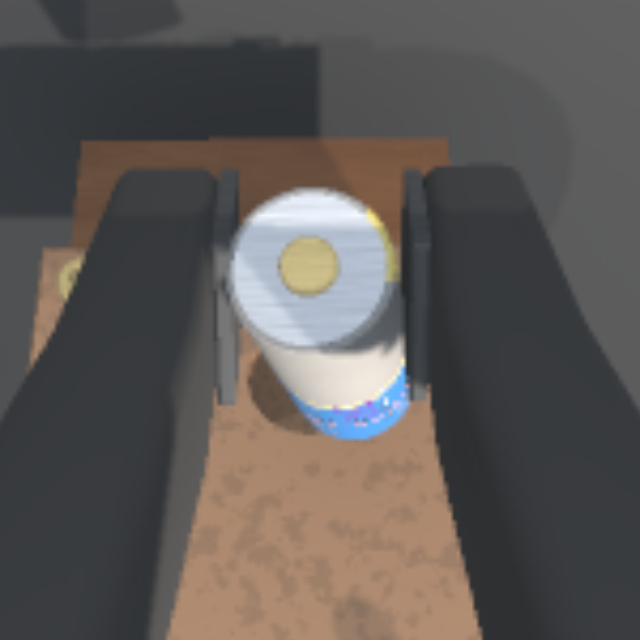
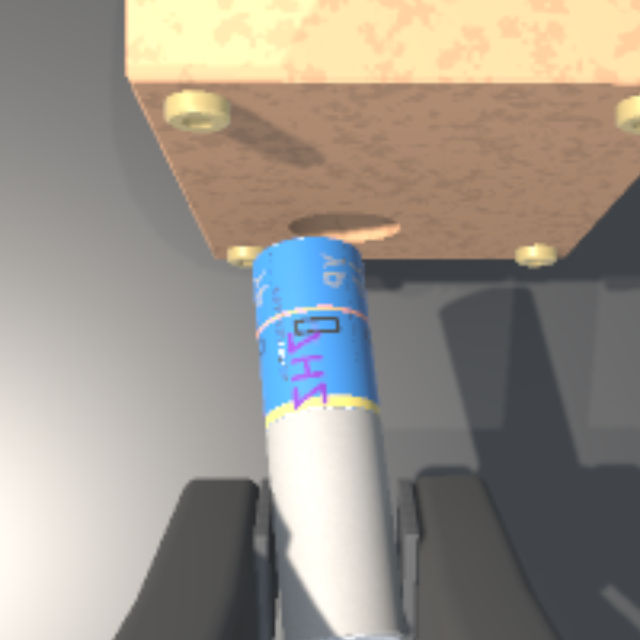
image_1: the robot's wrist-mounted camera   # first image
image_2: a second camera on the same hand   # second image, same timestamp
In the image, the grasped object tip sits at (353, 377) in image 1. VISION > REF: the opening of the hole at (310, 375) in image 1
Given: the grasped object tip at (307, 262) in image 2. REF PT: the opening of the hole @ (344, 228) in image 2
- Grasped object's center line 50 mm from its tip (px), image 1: (309, 268)
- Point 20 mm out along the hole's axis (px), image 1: (308, 293)
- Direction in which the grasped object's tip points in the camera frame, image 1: [0.06, 0.35, 0.93]
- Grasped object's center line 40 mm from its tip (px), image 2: (337, 562)
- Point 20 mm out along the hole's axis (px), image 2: (346, 377)
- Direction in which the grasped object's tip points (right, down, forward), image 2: [-0.11, -0.94, 0.32]
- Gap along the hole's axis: 5.3 mm
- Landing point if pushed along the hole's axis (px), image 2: (306, 222)
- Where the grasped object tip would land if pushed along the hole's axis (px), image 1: (352, 396)

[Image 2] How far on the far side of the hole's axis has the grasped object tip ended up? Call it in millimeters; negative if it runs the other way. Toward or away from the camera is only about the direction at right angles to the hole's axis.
-2.8

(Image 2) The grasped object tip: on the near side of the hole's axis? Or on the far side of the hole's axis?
Near side

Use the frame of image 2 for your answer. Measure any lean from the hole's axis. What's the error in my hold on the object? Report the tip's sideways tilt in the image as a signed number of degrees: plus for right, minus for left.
-5°

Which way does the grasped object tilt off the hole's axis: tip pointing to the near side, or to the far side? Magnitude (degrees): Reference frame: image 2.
Far side, 15 degrees

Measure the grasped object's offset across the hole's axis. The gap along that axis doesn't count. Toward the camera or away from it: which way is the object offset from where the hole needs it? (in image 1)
Toward

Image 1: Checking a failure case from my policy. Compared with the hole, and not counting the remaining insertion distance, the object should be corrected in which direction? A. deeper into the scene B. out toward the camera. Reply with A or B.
A
